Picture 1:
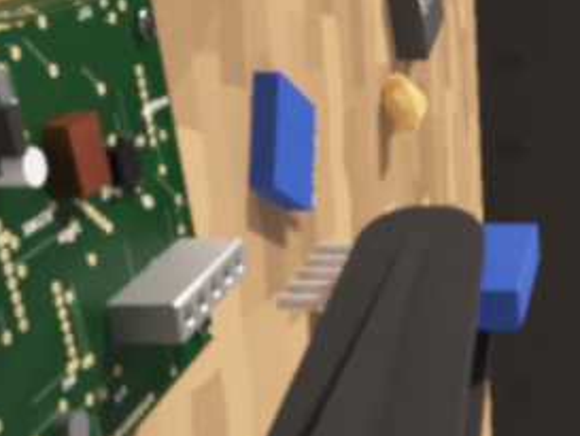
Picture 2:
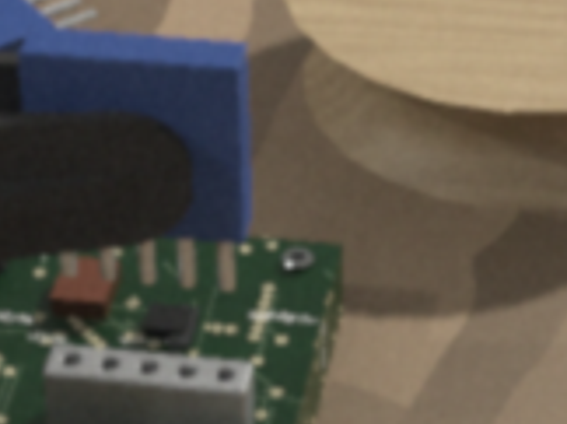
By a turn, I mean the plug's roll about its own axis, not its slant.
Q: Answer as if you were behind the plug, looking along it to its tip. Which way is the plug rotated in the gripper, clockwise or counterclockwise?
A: Clockwise

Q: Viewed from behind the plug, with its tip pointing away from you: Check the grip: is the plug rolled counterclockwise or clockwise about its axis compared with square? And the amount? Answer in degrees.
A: 14° clockwise

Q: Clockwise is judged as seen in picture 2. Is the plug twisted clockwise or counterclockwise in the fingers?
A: Clockwise

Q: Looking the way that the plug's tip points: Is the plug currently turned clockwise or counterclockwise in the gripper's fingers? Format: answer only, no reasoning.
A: Clockwise
